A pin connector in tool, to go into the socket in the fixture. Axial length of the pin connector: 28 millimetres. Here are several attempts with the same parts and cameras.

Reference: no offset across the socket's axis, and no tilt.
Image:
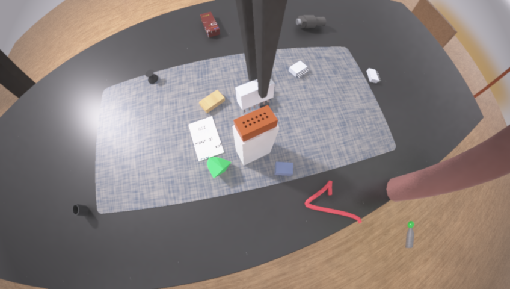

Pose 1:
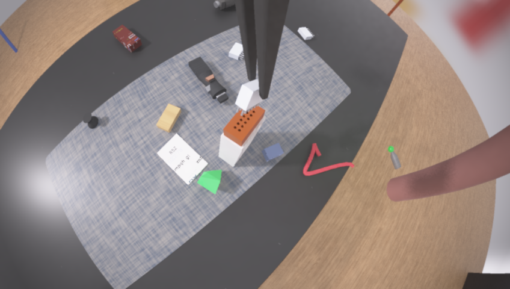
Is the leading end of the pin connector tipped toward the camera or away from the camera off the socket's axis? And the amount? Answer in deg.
Toward, 24°

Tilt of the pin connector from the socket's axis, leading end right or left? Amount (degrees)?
Left, 12°

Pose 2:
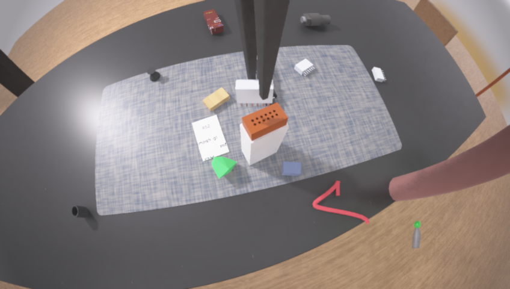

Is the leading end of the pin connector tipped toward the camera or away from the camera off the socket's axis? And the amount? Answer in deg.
Toward, 1°

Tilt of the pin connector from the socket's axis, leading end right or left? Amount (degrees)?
0°

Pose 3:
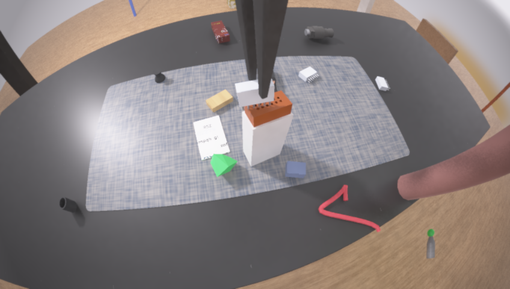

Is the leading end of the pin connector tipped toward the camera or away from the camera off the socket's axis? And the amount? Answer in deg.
Away, 6°

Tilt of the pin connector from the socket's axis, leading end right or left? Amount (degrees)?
Right, 2°

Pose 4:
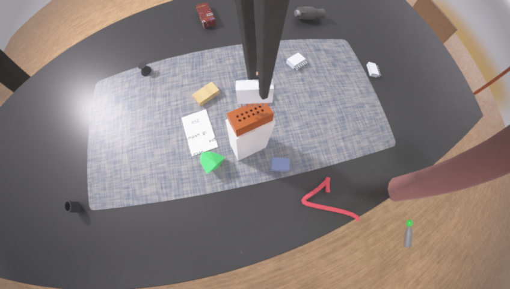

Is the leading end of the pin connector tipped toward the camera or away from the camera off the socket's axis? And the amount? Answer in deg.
Toward, 2°

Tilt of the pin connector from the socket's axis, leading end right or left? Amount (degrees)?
Right, 1°

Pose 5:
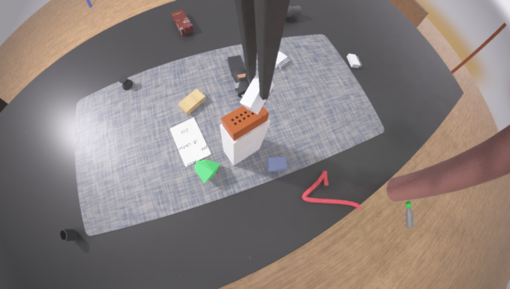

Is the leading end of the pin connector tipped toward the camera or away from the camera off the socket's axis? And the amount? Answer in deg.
Away, 16°

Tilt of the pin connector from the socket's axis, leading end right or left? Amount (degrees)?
Right, 21°

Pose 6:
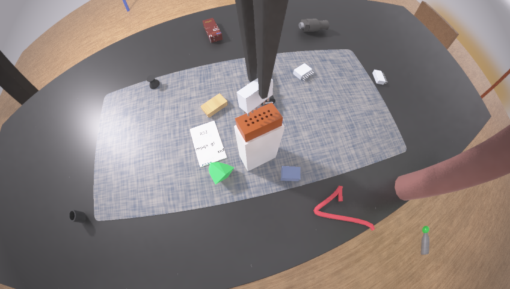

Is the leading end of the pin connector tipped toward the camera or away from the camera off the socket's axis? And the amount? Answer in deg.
0°

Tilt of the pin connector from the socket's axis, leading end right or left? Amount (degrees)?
0°

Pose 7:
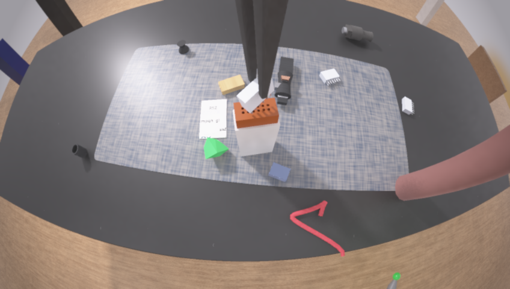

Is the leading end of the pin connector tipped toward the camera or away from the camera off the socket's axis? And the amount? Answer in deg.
Away, 9°

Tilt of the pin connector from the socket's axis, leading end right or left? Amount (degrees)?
Right, 10°
